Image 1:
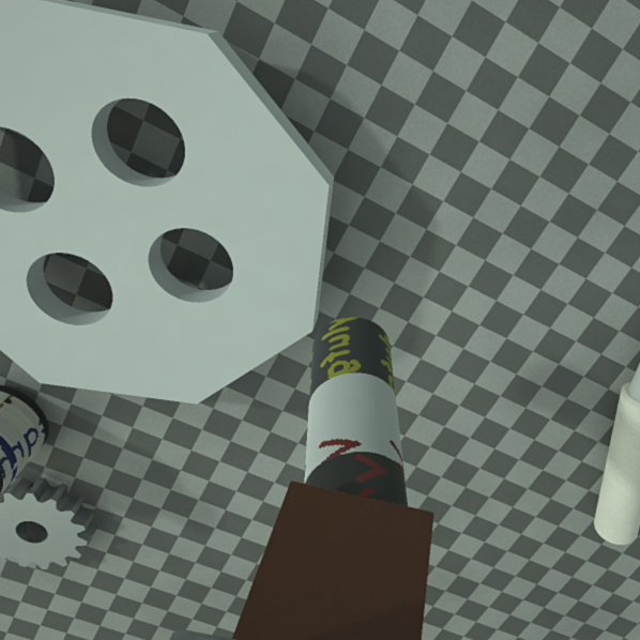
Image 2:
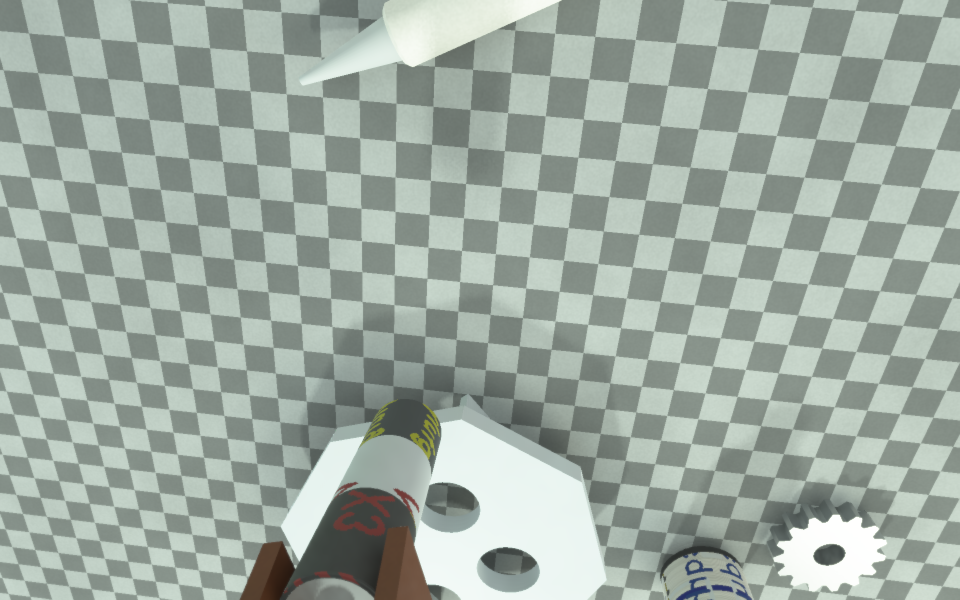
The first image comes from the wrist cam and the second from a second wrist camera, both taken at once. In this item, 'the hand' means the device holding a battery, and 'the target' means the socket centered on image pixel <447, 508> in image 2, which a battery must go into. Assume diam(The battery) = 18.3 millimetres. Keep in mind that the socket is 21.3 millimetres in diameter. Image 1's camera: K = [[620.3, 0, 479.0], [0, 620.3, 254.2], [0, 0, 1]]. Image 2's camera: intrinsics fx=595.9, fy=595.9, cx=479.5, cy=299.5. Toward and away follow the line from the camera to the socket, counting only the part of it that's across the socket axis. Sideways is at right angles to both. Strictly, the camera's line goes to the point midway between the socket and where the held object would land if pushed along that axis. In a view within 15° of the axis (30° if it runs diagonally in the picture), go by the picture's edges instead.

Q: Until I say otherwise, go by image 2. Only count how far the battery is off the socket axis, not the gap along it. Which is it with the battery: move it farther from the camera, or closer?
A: Move it farther from the camera, 42 mm.
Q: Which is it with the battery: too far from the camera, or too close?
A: Too close to the camera, 42 mm.
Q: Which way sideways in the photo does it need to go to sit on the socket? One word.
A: right
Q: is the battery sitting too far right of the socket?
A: no
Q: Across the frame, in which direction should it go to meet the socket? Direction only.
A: right
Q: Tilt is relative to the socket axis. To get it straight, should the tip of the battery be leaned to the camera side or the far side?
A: Lean it 11° to the camera side.
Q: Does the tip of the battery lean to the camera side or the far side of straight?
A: It leans to the far side, by 11°.
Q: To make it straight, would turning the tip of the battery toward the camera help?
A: Yes
